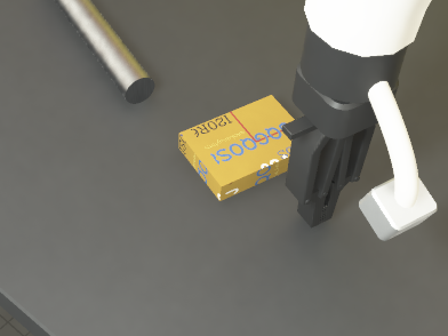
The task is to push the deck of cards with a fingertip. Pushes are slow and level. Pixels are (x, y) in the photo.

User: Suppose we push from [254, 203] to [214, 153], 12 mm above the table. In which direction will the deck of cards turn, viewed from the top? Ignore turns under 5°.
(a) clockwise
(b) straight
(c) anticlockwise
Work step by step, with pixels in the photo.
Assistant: In the photo, it goes mostly up.
The center of mass is at [246, 146].
The push's line passes left of the center of mass.
Pushing up, left of the center of mass, turns it clockwise.
Answer: a
